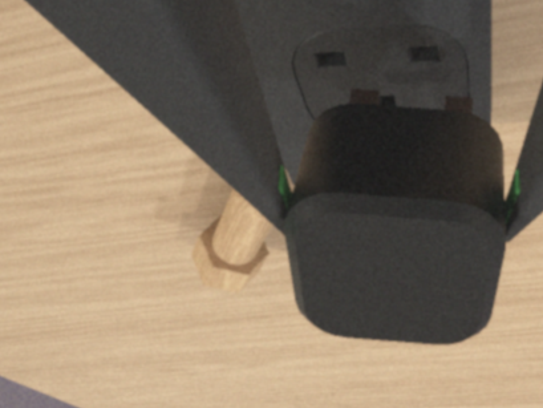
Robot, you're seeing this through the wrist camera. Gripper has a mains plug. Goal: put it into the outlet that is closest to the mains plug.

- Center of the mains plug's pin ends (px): (410, 132)
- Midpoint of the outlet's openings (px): (383, 87)
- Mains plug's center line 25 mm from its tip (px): (402, 201)
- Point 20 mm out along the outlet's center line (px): (379, 152)
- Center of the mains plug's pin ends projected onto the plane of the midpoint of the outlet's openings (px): (411, 100)

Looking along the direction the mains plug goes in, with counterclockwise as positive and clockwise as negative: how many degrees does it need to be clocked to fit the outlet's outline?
7.6°

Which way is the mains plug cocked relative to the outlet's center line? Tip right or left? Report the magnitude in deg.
3.0 deg right

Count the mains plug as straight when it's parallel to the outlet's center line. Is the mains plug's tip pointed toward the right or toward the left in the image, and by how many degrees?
Toward the right, 3.0°

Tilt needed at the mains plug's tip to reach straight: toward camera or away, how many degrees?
Toward, 14.0°

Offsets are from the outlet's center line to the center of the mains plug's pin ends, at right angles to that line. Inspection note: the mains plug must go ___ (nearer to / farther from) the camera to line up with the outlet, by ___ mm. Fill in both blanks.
Nearer to, 4.1 mm
